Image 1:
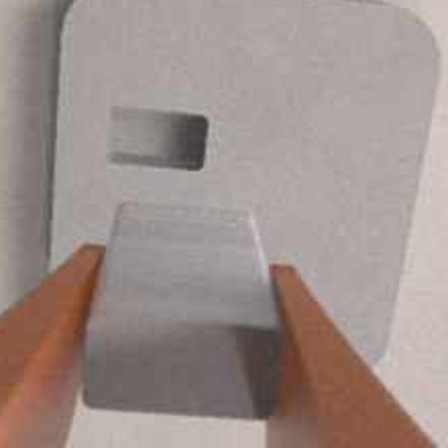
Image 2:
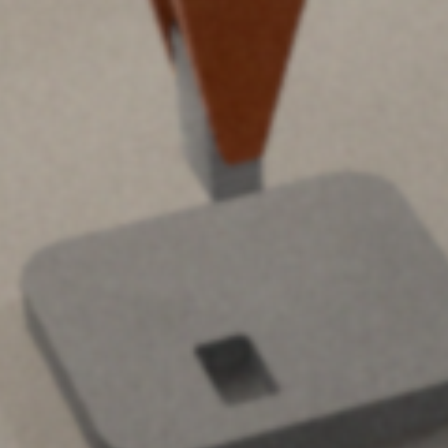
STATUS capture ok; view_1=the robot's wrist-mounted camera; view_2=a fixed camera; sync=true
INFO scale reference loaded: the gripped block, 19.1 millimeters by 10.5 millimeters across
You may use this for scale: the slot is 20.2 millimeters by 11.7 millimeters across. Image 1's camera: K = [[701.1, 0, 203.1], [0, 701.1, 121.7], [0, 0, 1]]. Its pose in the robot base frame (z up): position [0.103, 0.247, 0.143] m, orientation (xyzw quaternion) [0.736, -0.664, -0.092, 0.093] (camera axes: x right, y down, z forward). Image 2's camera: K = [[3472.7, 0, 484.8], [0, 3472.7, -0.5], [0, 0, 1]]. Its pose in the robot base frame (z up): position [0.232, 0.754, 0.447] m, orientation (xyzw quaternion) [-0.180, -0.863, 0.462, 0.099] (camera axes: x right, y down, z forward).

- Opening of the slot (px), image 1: (155,139)
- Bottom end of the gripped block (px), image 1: (182,241)
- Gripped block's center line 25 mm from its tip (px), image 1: (181,341)
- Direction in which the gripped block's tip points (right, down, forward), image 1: [-0.03, -0.25, 0.97]
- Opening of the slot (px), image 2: (236,369)
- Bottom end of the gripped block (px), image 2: (222,171)
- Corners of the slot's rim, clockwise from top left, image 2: (190,346), (246,332), (282,392), (226,408)
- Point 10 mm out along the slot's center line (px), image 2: (234,329)
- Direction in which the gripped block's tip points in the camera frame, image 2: [0.02, 0.85, 0.53]
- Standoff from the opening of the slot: 42.8 mm
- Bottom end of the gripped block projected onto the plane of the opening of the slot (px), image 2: (230,346)
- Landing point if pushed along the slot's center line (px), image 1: (191,149)

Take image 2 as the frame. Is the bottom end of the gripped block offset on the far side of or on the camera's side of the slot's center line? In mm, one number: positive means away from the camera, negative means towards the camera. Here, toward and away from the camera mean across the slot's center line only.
7.3

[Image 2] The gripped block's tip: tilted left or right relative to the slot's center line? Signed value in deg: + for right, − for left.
1

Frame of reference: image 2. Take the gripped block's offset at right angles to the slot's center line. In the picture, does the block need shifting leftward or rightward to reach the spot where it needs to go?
It needs shifting rightward.

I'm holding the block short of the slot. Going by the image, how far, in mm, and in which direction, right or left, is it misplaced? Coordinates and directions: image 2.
0.9 mm, left
